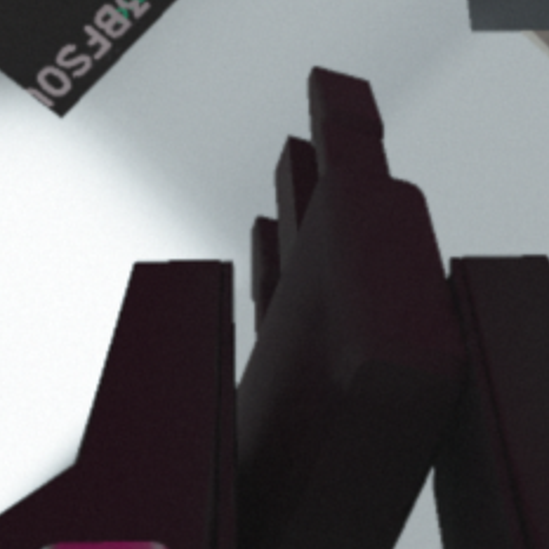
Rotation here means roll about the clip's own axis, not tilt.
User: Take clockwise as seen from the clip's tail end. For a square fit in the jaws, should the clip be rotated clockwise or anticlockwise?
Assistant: Anticlockwise
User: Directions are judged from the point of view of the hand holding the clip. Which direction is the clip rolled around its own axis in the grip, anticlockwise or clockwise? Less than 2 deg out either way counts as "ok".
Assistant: Clockwise
